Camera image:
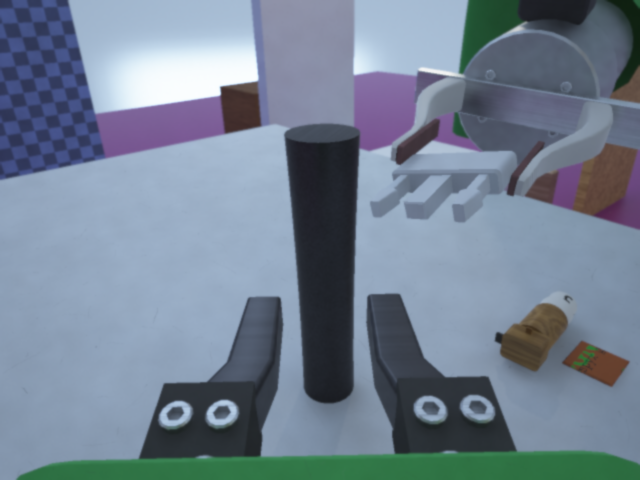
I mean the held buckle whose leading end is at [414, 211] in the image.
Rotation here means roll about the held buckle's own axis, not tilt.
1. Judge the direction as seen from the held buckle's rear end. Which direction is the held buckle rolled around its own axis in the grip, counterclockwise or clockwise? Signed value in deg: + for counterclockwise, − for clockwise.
-16

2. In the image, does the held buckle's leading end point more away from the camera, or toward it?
Toward

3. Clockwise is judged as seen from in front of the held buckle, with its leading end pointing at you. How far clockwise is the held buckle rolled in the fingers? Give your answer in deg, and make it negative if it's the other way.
-16

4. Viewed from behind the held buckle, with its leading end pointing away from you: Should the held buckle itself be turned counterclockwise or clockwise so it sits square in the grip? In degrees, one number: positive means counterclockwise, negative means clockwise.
16
